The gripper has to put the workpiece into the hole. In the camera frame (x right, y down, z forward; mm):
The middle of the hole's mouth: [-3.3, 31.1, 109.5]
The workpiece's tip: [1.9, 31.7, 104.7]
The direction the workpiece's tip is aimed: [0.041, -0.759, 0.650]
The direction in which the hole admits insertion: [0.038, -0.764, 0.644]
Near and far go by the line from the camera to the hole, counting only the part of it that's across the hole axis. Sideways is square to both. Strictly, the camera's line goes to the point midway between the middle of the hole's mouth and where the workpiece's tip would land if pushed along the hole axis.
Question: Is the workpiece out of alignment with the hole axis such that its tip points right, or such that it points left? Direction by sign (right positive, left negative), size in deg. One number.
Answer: 0.2
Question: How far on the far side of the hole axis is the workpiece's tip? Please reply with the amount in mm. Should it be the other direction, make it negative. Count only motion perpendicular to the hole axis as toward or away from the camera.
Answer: -3.4
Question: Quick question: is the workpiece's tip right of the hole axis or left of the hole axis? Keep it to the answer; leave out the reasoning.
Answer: right
